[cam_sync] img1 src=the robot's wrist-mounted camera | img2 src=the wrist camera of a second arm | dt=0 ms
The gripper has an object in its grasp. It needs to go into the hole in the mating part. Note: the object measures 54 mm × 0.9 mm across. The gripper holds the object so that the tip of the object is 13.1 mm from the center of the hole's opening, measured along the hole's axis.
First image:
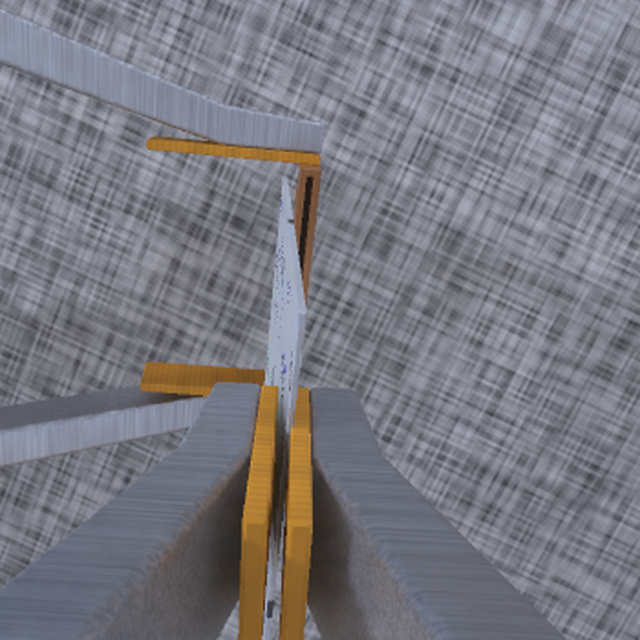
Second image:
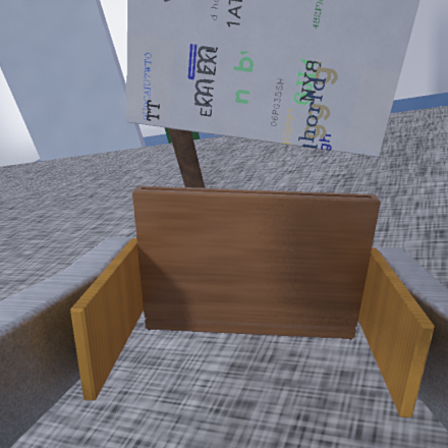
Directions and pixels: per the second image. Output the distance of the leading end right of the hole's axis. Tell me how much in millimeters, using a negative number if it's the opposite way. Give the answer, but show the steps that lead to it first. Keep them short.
Leading end at (252, 139), hole at (255, 192)
Gap along the axis ≈ 13.1 mm
Pushed straight in, it lands at (250, 199)
Its miss has a component of 4.6 px left
Scale that way ≈ 4.3 px/mm
Offset = 4.6 / 4.3 = 1.1 mm
Final answer: -1.1
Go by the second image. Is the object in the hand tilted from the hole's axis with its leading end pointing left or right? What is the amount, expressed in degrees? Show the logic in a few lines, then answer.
Leading end at (252, 139)
20 mm back along its center line: (267, 31)
If it were straight, that would be at (257, 30)
The difference has a component of 10.6 px right
At about 5.23 px/mm, that's 10.6 / 5.23 = 2.0 mm
Its rear end leans asin(2.0 / 20) = 6° that way, so its leading end points left
Final answer: left, 6°
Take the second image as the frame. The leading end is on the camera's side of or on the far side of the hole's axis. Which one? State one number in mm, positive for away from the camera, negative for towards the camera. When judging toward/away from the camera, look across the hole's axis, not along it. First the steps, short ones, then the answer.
Leading end at (252, 139), hole at (255, 192)
Gap along the axis ≈ 13.1 mm
Pushed straight in, it lands at (250, 199)
Its miss has a component of 7.0 px towards the camera
Scale that way ≈ 1.32 px/mm
Offset = 7.0 / 1.32 = 5.3 mm
Final answer: -5.3
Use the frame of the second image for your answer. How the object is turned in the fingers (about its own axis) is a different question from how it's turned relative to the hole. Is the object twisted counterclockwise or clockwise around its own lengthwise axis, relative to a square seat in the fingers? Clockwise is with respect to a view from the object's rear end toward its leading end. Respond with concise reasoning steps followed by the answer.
Across its leading end, its midline runs from (133, 123) to (371, 156)
Square in the fingers, that would run from (131, 123) to (370, 155)
So it's rolled about 2° clockwise
Final answer: clockwise
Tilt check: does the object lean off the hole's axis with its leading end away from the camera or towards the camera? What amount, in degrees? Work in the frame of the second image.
towards, 3°
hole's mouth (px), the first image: (297, 296)
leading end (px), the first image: (273, 301)
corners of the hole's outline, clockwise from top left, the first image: (306, 179), (313, 180), (288, 400), (282, 400)
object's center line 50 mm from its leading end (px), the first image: (277, 394)
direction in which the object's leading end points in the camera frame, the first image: [0.00, -0.50, 0.86]
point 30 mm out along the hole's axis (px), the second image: (261, 48)
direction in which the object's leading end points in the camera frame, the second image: [-0.13, 0.88, 0.45]
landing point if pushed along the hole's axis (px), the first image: (275, 290)
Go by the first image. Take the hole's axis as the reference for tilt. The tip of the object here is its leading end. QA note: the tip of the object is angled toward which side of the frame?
Left
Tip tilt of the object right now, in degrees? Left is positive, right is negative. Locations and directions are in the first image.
+2°
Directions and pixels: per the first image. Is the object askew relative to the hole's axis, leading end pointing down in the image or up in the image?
up
